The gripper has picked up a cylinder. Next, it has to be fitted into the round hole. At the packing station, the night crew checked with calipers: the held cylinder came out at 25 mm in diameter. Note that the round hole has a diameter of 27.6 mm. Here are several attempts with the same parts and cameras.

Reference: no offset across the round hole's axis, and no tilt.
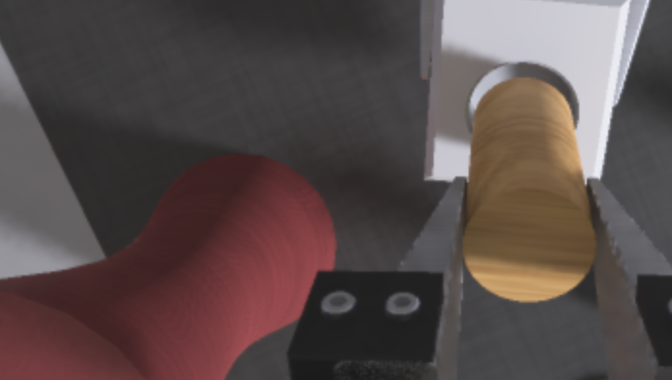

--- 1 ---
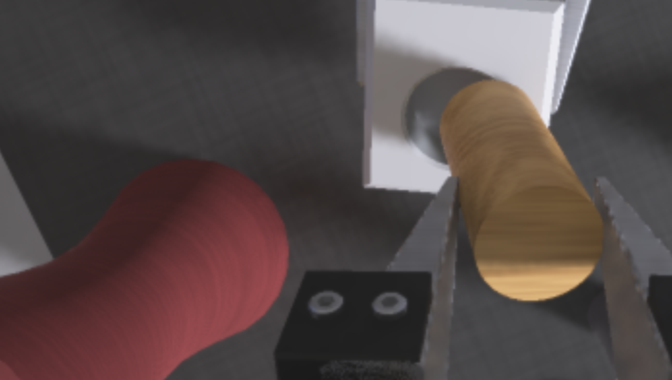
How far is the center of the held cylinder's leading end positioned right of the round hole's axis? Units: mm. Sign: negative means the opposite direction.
7.9
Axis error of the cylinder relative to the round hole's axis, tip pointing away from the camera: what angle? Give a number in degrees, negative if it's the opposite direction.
1.9
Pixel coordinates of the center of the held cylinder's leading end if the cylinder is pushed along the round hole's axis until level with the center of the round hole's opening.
(489,121)

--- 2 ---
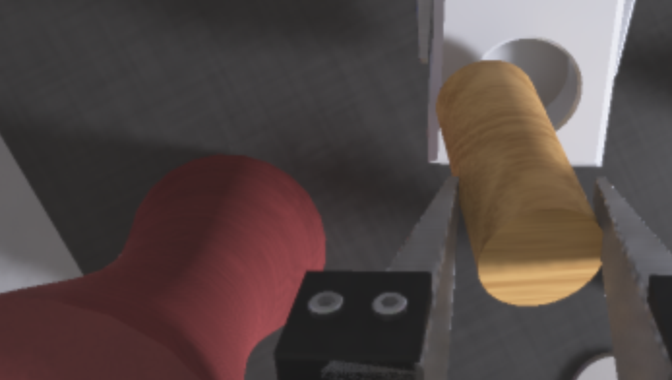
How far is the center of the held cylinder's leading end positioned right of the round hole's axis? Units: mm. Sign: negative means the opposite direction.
-10.8
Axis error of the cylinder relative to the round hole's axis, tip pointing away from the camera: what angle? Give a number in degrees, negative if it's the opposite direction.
-11.0
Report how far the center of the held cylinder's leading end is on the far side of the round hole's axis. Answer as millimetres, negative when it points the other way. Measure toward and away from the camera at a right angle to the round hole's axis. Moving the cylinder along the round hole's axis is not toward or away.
-3.3
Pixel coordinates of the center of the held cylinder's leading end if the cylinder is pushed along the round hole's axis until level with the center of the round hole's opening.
(482,90)

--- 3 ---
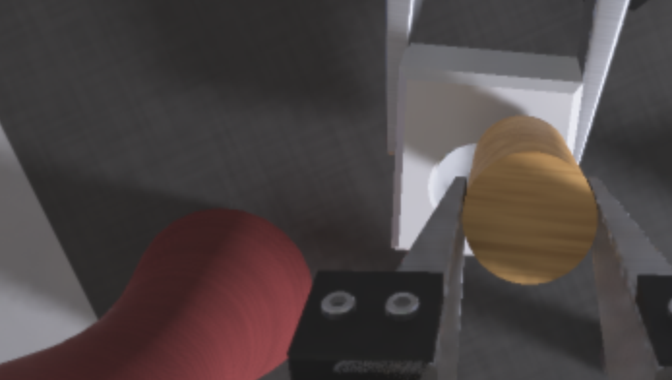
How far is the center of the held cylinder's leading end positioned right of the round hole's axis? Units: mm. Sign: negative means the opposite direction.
10.3
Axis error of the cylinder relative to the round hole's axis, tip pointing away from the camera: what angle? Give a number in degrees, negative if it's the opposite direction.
17.4
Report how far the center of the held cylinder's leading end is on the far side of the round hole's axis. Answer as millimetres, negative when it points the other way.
-12.7
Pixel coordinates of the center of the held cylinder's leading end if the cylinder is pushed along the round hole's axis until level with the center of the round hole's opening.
(521,148)

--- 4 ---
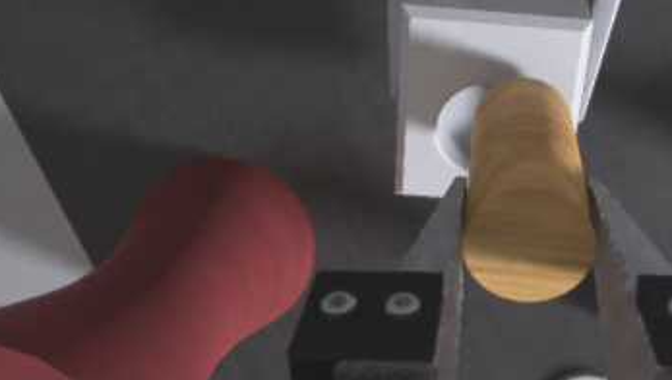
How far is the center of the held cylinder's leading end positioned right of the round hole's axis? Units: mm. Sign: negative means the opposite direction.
8.8
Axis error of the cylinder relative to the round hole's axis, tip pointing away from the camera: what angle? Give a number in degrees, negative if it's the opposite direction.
2.8
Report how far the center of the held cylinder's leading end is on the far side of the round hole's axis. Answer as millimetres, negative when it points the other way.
-6.5
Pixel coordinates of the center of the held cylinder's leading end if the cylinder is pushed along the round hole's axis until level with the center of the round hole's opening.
(521,109)

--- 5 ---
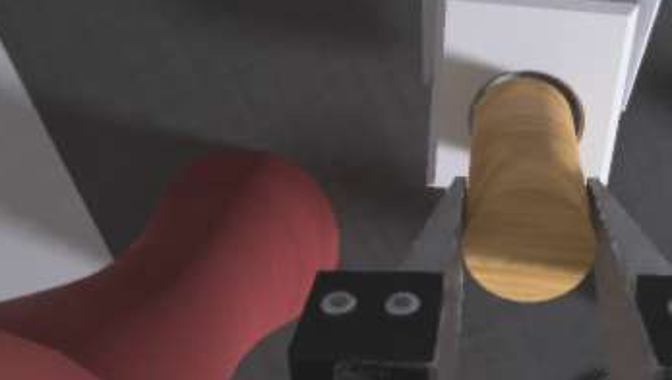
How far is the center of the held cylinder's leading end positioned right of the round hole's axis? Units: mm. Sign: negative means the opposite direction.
-0.9
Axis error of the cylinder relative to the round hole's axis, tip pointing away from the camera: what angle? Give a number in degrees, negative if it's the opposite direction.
2.7
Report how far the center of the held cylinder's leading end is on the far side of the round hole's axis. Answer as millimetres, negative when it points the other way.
-0.1
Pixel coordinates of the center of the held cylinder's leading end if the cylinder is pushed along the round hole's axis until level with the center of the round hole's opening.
(522,122)

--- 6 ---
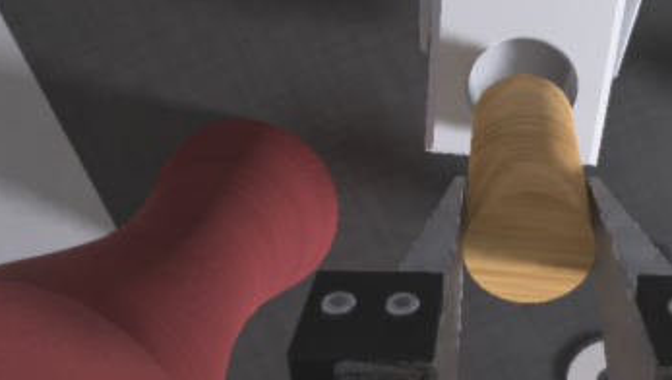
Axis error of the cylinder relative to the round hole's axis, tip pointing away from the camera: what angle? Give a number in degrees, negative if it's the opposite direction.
2.6
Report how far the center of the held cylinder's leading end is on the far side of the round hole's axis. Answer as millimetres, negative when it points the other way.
3.8
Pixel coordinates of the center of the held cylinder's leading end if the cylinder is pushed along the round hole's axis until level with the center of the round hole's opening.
(521,101)
